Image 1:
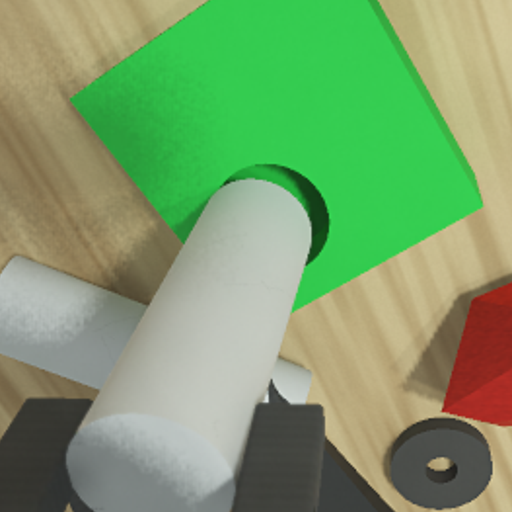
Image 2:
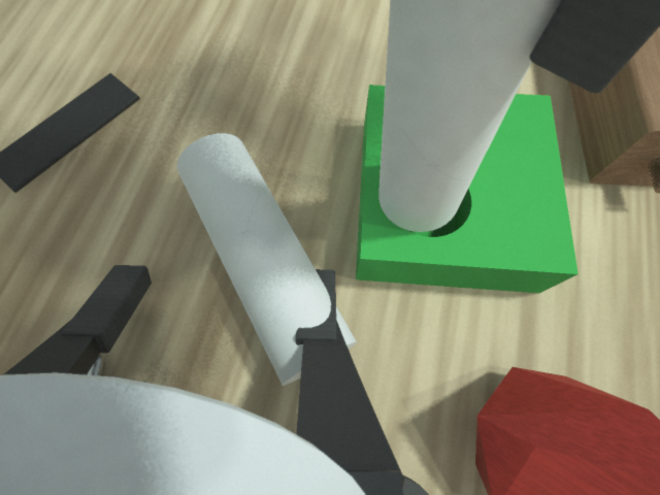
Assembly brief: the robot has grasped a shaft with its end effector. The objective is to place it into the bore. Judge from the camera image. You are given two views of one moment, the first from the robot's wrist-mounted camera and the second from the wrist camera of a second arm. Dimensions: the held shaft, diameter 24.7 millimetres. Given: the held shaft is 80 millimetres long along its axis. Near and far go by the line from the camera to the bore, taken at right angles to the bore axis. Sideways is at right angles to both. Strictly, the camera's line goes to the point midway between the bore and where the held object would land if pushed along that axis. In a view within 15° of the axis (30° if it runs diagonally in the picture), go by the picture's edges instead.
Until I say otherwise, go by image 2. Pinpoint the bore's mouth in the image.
(429, 198)
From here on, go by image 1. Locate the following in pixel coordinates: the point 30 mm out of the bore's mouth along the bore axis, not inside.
(252, 279)
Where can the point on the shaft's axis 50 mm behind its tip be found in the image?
(202, 359)
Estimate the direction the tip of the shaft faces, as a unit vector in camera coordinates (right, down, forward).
[0.06, -0.58, 0.81]
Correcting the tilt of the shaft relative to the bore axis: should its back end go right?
yes
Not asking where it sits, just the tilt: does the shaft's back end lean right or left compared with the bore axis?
left
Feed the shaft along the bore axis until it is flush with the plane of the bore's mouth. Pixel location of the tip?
(258, 228)
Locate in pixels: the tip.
(257, 230)
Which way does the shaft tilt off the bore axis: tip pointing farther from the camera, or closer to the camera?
closer
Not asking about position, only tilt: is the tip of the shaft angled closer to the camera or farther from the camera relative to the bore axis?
closer
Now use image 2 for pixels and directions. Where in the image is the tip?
(418, 194)
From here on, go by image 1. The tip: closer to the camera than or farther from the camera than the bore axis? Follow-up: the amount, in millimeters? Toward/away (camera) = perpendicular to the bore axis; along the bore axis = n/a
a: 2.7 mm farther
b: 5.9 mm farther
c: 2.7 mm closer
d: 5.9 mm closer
a
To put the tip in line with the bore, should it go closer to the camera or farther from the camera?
closer
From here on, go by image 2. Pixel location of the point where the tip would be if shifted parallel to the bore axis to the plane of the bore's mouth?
(418, 197)
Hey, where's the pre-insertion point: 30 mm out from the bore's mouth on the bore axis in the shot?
(458, 139)
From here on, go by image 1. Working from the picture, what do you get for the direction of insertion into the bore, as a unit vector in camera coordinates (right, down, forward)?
[0.00, -0.52, 0.85]
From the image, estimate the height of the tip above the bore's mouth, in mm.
1.3 mm
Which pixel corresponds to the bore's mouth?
(270, 221)
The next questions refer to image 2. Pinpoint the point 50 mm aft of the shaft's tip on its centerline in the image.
(451, 74)
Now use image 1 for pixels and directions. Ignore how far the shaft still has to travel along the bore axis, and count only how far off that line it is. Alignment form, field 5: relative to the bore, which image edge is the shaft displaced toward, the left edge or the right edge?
Left edge
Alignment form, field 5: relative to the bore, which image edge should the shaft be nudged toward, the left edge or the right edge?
Right edge
